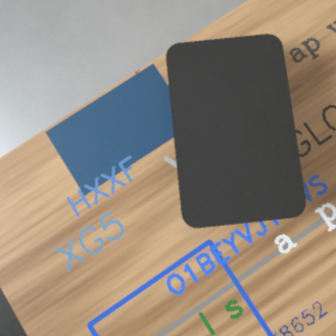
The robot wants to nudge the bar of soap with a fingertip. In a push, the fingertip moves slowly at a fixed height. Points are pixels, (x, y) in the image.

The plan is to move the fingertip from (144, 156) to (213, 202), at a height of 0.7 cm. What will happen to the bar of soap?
It slides, and turns counterclockwise by about 25° (seen from above).
